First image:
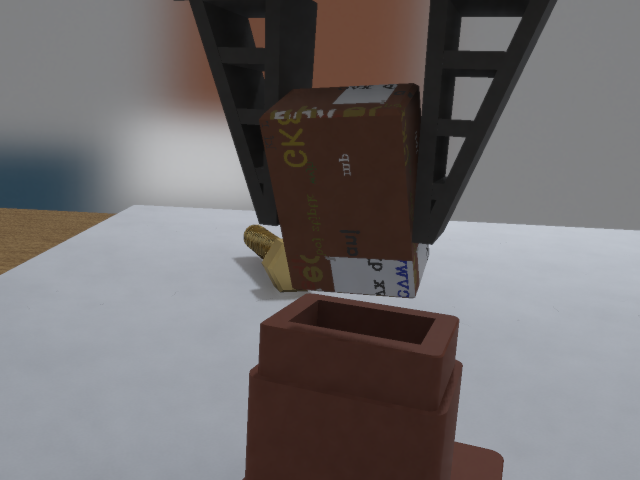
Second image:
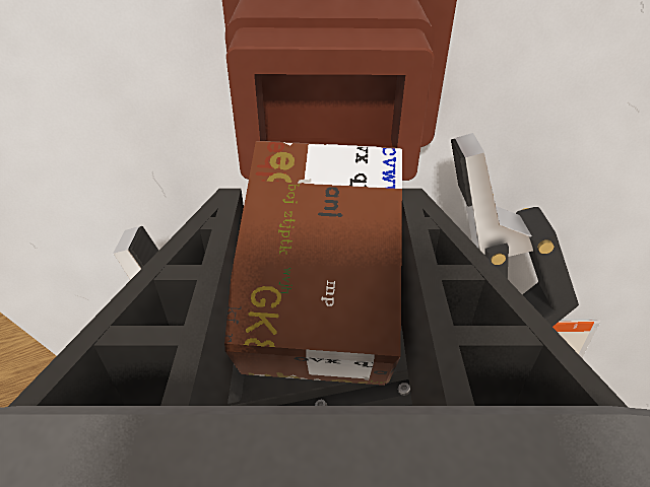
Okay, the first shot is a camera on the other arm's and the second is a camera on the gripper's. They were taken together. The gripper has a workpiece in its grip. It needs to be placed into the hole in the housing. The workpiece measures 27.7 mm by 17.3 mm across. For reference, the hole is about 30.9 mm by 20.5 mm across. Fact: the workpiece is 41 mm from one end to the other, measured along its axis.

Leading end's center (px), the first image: (362, 274)
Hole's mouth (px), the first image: (364, 319)
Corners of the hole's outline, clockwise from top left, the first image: (288, 321), (318, 299), (435, 318), (420, 344)
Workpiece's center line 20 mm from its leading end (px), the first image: (352, 195)
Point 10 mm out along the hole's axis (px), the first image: (367, 279)
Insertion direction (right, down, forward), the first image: [-0.06, 0.98, 0.18]
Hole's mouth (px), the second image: (329, 120)
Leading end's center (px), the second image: (329, 168)
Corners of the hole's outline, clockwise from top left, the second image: (254, 74), (405, 75), (395, 161), (261, 161)
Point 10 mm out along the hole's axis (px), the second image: (329, 143)
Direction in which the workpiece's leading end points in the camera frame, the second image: [0.08, -0.88, 0.46]
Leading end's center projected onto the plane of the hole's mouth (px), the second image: (328, 139)
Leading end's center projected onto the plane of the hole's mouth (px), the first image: (358, 325)
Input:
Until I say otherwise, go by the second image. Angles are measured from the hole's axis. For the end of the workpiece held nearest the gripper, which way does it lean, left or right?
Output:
left
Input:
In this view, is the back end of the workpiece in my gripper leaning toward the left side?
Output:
Yes
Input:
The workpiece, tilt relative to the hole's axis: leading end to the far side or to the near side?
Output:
Near side
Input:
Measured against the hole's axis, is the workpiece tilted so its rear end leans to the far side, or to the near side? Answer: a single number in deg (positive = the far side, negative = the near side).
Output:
+22
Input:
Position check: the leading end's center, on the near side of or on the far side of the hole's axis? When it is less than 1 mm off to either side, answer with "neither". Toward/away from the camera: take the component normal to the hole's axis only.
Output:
Far side
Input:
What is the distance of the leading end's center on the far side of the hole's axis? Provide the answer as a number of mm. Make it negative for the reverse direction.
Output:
+4.5
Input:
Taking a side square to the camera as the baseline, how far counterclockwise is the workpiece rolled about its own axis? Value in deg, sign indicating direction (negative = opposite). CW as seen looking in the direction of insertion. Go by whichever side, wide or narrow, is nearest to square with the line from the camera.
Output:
+4
